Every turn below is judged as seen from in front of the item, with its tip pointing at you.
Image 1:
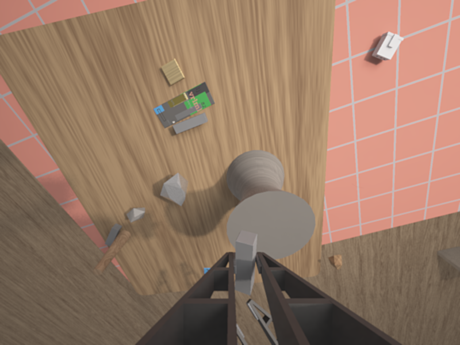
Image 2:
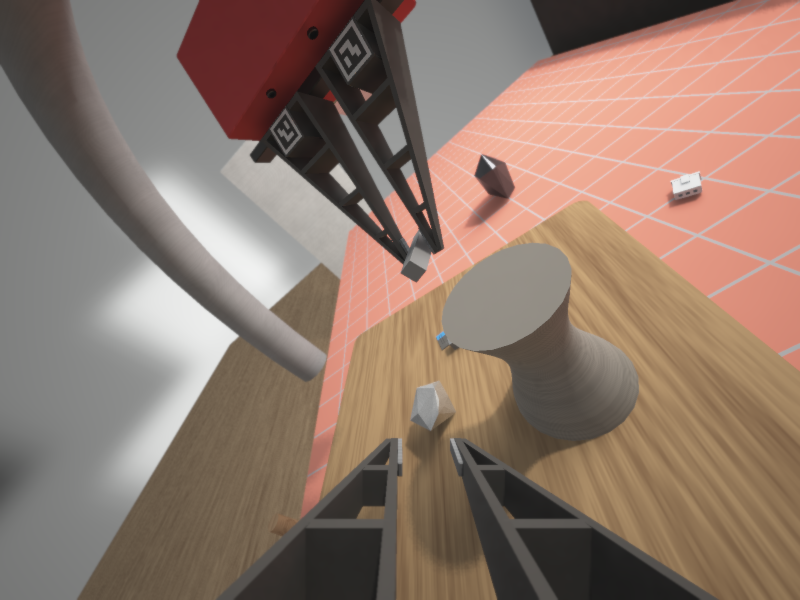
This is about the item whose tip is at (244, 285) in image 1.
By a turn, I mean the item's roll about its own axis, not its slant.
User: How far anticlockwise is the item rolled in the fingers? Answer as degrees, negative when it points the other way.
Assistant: 21
